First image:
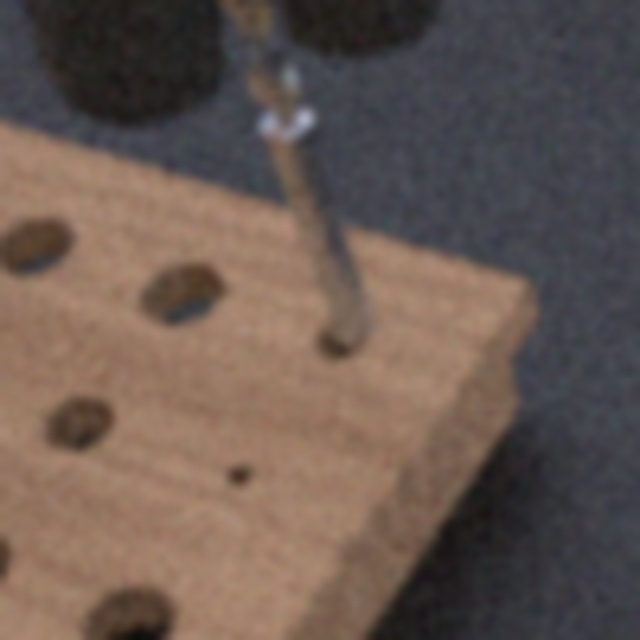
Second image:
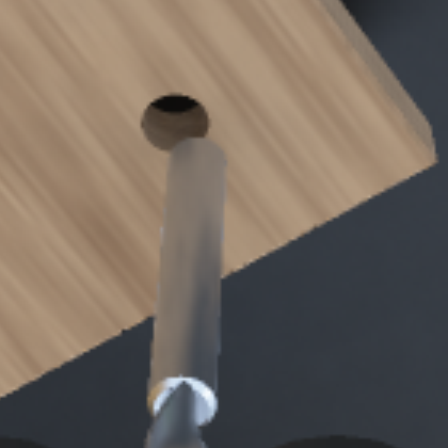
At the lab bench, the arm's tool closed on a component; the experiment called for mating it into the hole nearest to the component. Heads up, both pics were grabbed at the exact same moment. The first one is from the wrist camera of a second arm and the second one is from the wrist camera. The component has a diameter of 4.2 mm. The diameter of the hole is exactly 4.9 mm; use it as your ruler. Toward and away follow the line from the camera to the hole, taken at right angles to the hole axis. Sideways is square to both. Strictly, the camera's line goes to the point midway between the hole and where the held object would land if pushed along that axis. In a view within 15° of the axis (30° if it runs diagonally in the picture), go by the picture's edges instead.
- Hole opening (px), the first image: (338, 341)
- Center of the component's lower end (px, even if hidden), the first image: (357, 330)
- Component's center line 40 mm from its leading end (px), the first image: (254, 27)
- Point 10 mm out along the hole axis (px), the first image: (319, 270)
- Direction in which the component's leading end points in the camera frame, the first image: [0.06, 0.69, 0.72]
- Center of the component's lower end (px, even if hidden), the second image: (197, 159)
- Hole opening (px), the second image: (175, 123)
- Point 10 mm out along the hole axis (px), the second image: (175, 198)
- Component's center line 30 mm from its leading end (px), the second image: (181, 417)
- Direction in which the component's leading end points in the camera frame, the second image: [0.14, -0.52, 0.84]
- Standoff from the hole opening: 2.2 mm
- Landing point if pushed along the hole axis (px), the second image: (197, 143)
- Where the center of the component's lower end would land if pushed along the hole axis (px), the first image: (361, 345)

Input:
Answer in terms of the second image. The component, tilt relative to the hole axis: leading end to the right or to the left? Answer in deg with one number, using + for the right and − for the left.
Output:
3

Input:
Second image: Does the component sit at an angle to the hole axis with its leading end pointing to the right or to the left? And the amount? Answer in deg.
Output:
Right, 3 deg

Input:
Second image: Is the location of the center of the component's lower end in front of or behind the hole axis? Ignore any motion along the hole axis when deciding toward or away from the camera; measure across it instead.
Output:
Behind

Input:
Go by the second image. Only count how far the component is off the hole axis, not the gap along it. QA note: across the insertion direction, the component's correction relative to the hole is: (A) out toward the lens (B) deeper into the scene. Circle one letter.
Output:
A

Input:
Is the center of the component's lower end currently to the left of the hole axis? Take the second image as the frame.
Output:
No

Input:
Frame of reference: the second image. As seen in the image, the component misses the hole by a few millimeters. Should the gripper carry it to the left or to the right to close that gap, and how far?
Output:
To the left, 1.6 mm

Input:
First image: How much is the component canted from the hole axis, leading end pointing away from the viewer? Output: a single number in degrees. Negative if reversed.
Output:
1

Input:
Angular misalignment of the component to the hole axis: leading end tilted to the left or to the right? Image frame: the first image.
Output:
Right
